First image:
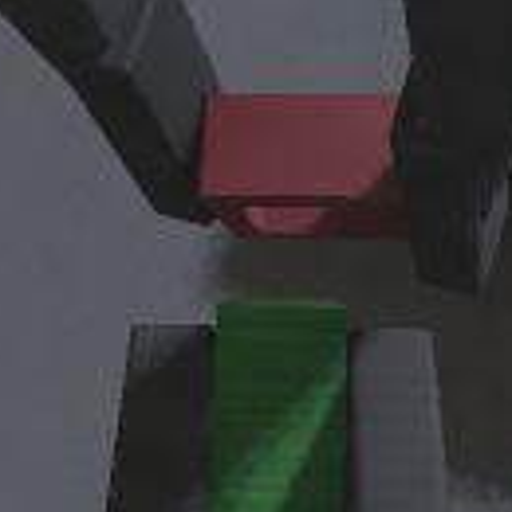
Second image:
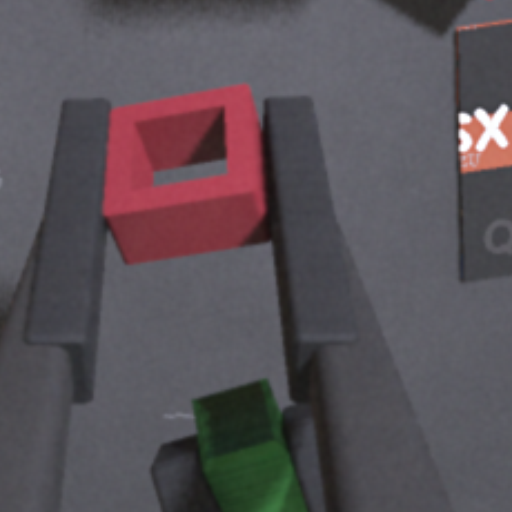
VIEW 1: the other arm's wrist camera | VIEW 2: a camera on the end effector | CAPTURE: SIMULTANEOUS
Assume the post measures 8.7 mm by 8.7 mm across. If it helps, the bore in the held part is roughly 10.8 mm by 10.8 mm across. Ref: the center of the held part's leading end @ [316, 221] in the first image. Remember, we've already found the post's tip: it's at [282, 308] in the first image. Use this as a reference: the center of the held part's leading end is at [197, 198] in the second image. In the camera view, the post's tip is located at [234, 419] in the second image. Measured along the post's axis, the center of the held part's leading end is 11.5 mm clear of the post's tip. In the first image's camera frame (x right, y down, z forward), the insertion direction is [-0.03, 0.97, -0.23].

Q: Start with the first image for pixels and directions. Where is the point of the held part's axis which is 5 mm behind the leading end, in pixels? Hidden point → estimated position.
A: [318, 162]

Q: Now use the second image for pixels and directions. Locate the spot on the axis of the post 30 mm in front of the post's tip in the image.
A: [150, 226]

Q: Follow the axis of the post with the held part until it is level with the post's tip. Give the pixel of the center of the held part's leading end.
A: [222, 262]

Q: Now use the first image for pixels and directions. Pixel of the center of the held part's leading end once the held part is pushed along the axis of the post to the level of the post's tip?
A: [313, 358]

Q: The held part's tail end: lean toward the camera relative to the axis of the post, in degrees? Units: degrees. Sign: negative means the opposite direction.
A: 3

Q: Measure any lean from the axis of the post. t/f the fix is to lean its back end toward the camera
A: false

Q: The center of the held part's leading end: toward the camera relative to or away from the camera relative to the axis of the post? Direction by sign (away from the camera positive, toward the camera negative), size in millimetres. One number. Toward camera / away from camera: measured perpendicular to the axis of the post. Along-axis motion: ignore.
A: 21.4

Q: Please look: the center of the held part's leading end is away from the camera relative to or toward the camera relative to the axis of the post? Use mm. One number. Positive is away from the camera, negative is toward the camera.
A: 21.4

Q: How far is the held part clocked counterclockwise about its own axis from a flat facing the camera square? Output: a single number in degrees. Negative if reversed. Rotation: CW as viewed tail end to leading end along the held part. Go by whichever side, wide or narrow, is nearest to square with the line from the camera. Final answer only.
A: -9

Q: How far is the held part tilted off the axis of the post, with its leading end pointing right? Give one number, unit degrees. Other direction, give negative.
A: -1

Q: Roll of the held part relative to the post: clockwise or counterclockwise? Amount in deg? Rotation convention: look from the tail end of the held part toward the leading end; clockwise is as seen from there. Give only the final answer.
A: Clockwise, 9 deg

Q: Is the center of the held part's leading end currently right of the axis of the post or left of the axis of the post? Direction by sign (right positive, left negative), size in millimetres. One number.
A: 2.4

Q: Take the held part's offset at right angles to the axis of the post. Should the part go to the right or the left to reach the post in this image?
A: The left
